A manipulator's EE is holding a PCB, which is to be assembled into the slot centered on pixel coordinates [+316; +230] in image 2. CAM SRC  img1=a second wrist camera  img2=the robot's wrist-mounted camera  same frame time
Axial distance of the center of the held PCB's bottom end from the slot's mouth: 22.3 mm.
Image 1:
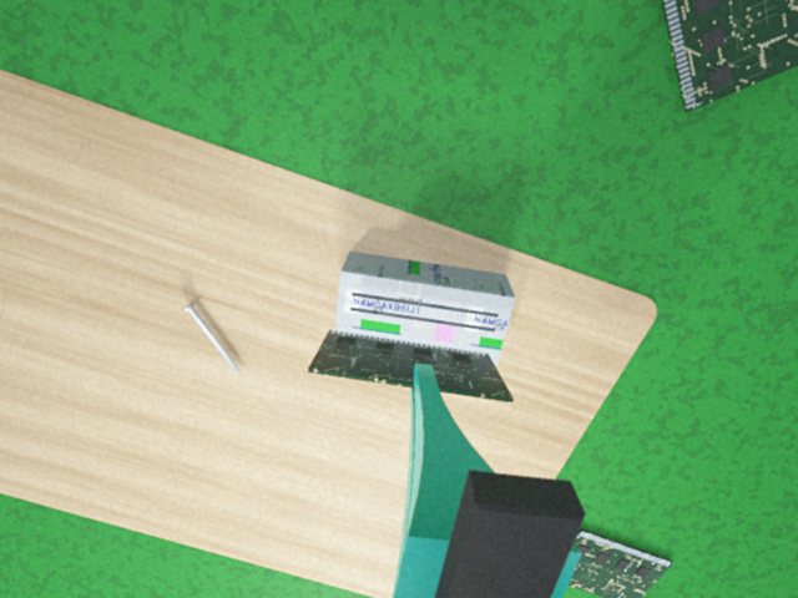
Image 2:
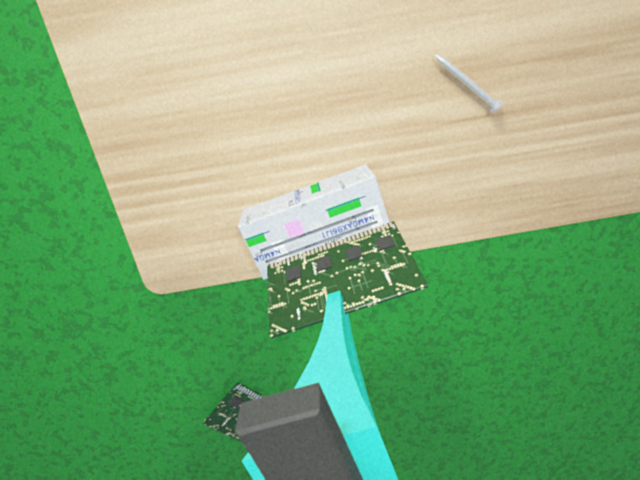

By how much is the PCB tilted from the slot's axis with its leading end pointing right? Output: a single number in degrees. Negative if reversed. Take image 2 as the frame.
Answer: -1

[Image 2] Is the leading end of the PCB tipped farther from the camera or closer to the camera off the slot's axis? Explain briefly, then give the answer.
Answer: If it were straight, the PCB would be seen about 24° from end-on
It's seen about 37° from end-on
Its back end leans 37 - 24 = 13° farther from the camera, so its leading end points closer to the camera
=> Closer

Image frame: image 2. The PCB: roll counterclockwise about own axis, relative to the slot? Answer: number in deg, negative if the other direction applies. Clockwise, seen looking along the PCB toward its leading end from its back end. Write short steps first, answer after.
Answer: Across its leading end, its midline runs from [269, 264] to [391, 222]
Matched to the slot, that would run from [269, 265] to [391, 222]
So it's rolled about 1° clockwise
=> -1
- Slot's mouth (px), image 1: [422, 319]
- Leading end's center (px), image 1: [408, 343]
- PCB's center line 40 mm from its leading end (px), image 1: [410, 380]
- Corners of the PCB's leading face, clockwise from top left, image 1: [332, 329], [485, 353], [485, 356], [331, 333]
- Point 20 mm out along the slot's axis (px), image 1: [422, 341]
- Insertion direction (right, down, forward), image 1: [0.05, -0.40, 0.91]
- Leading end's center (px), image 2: [330, 244]
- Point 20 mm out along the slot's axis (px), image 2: [319, 246]
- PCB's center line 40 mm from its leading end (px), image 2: [345, 304]
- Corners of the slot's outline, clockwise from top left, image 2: [260, 249], [372, 208], [373, 211], [262, 252]
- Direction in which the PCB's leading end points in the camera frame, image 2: [-0.13, -0.57, 0.81]
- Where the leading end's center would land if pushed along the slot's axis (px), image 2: [325, 226]
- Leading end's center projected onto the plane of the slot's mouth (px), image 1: [410, 318]

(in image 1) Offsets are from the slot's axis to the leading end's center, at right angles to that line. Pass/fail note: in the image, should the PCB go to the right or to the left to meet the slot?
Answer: To the right
